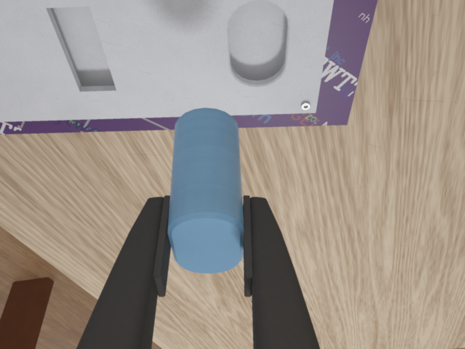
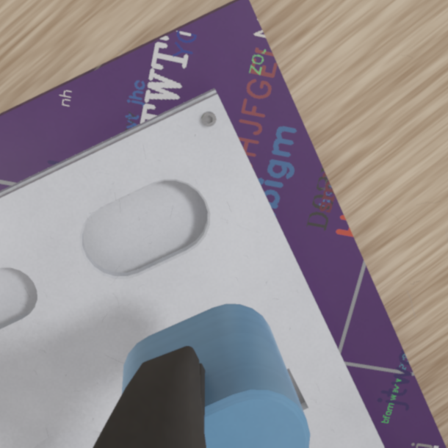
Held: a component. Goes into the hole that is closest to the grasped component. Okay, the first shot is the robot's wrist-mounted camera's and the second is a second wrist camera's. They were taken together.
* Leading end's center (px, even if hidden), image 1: [207, 144]
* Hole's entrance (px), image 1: [258, 47]
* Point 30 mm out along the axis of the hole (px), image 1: [261, 94]
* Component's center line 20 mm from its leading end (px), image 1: [207, 190]
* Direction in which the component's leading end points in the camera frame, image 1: [-0.03, -0.80, 0.60]
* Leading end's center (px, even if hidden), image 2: [198, 356]
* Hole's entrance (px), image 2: [145, 230]
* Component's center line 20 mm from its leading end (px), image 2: [205, 401]
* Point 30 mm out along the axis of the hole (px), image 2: [142, 269]
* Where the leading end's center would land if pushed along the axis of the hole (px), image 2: [190, 275]
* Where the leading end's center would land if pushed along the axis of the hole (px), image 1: [211, 60]

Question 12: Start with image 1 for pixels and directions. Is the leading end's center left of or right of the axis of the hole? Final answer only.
Left

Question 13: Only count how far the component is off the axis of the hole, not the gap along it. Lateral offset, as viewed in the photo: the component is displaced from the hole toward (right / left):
Left

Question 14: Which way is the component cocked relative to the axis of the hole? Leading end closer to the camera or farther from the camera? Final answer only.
Closer

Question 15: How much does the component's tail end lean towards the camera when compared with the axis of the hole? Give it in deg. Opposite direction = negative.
-2

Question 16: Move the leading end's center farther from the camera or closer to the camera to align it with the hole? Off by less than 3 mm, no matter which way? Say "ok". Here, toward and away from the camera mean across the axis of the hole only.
Closer

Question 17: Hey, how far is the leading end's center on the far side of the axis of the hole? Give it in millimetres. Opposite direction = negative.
6.4

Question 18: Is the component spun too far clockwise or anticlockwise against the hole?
clockwise

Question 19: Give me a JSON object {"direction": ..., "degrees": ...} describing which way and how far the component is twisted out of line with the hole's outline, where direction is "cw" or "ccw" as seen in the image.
{"direction": "cw", "degrees": 2}

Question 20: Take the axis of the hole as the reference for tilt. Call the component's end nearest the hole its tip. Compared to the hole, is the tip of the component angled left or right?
Left.

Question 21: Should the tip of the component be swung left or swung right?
It should be swung right.
